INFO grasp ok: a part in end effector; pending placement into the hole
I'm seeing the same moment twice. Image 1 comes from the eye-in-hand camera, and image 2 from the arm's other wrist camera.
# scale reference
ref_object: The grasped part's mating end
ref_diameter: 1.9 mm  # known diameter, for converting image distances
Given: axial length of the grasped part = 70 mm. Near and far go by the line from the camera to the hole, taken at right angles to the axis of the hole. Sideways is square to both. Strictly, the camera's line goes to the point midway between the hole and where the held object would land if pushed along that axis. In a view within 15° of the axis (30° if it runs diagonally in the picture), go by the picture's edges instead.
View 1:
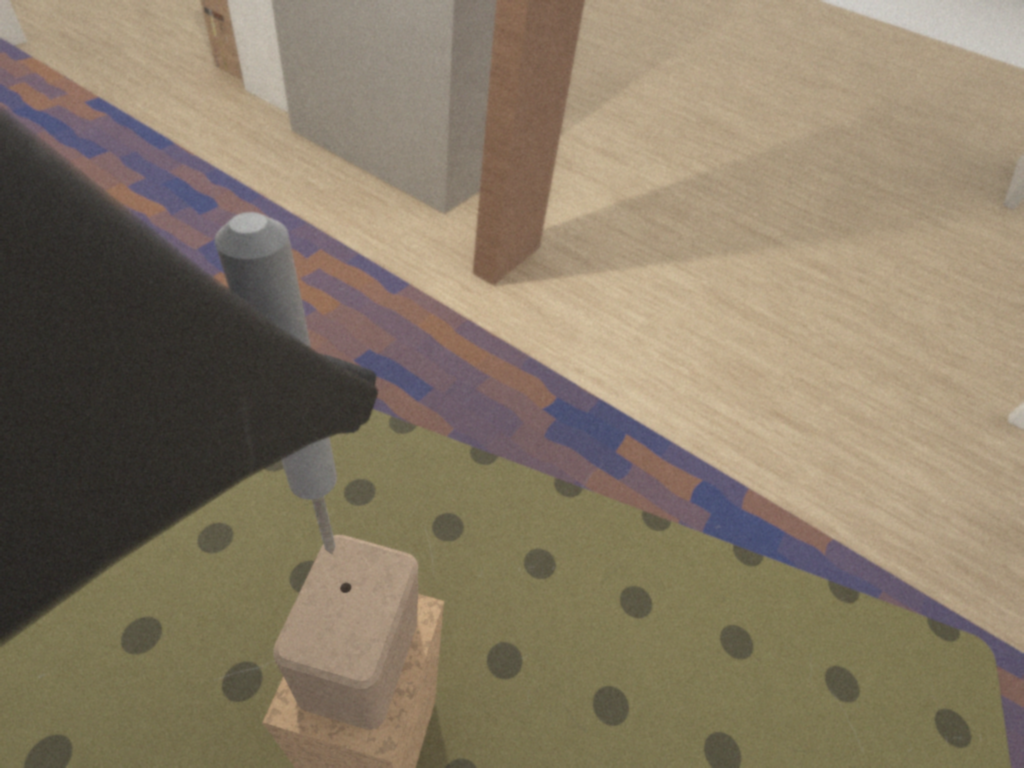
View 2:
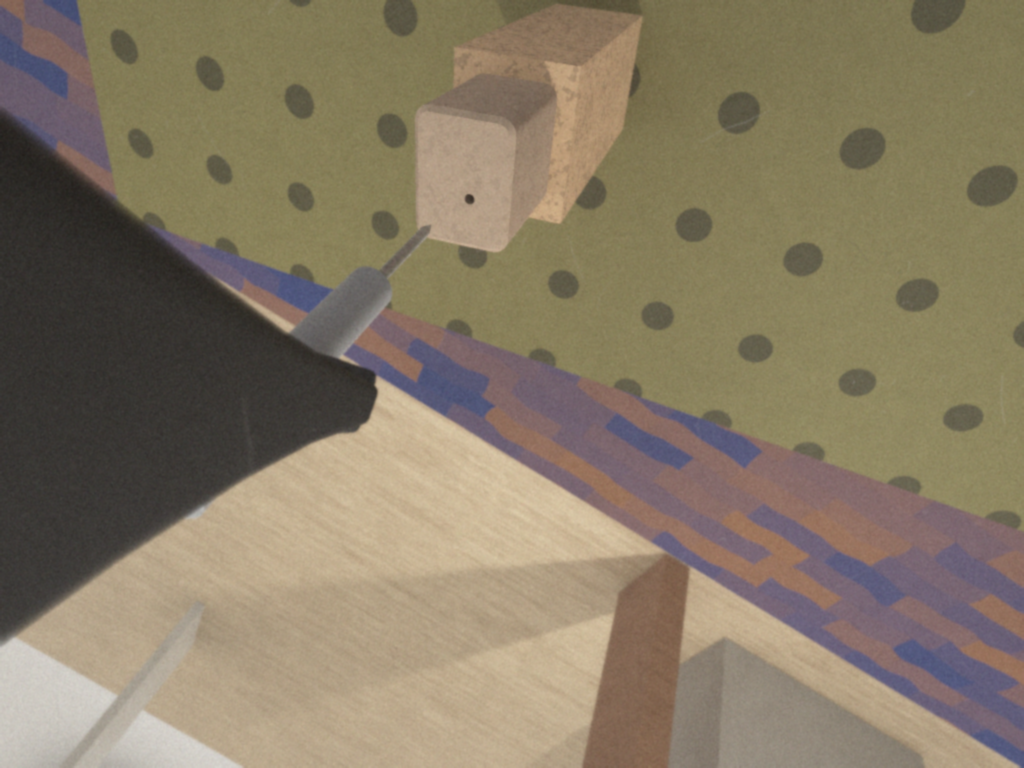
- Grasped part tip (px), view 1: [331, 553]
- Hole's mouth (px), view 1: [345, 587]
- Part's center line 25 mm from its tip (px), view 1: [312, 476]
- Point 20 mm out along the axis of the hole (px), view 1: [336, 542]
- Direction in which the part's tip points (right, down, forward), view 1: [-0.09, 0.66, 0.74]
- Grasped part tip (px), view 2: [430, 225]
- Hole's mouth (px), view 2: [469, 199]
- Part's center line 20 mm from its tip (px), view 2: [382, 274]
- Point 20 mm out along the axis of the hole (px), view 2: [430, 236]
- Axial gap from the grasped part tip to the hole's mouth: 20.0 mm
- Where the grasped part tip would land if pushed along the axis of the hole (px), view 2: [469, 188]
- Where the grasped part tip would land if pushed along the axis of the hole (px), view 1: [341, 598]
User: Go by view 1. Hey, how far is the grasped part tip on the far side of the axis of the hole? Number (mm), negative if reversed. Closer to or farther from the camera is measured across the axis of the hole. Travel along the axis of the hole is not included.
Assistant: -1.8
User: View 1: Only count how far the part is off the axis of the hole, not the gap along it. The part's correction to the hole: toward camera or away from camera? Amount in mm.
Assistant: Away from camera, 1.8 mm.
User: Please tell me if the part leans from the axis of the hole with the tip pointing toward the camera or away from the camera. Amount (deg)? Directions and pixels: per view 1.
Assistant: 1.5 deg toward
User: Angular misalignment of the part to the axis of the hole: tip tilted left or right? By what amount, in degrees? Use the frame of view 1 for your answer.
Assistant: 0.9 deg right
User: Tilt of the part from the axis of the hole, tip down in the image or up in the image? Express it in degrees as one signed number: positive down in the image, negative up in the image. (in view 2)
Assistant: -0.9
